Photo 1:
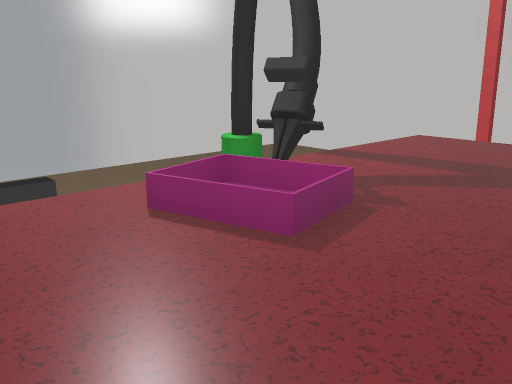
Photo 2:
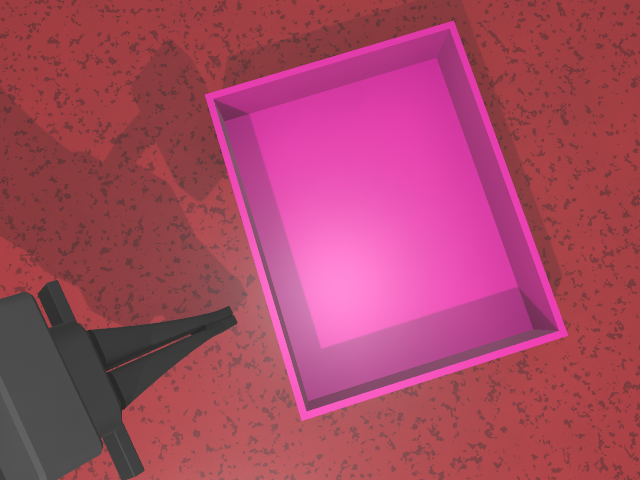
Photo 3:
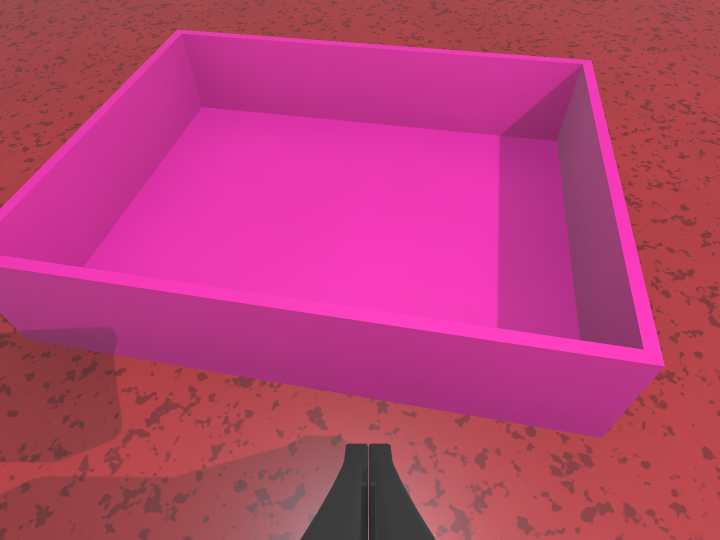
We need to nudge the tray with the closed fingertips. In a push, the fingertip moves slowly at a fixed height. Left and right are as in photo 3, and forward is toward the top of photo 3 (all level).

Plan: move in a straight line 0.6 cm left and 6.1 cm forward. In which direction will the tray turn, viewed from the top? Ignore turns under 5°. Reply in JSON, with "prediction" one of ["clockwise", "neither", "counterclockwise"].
{"prediction": "neither"}

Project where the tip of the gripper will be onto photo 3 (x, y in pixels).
(347, 293)
